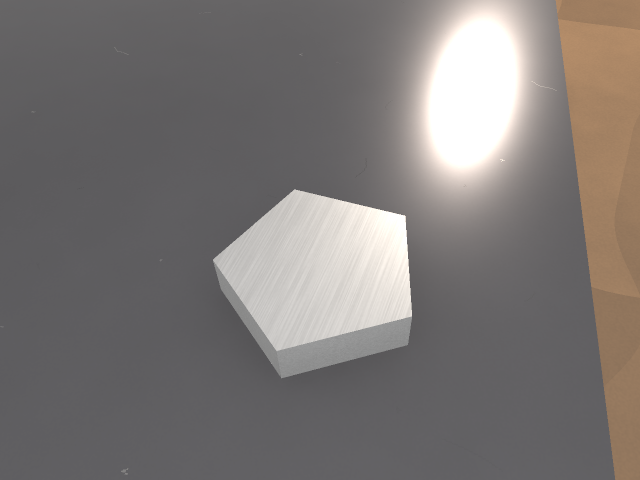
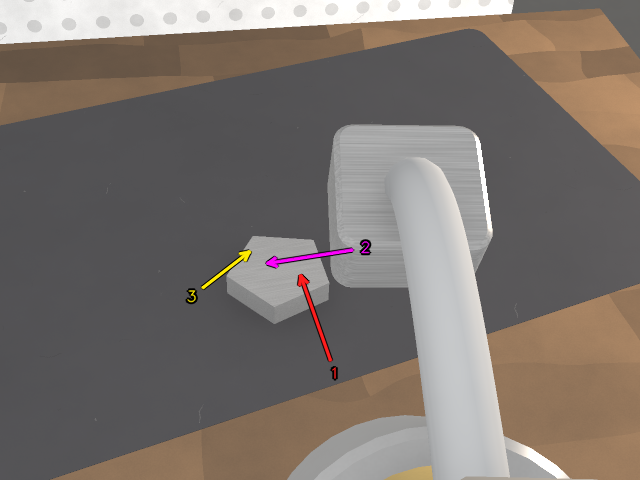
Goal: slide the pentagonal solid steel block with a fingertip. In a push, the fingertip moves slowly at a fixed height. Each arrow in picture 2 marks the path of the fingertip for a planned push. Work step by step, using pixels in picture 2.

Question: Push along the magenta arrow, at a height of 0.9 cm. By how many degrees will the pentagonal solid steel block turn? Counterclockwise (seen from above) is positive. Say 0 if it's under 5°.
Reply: Center of mass: (279, 276)
Path: (351, 250) to (267, 263)
Looking along the push, its line passes 1.1 cm right of the center of mass.
Pushing on the right turns it counterclockwise.
Answer: 35
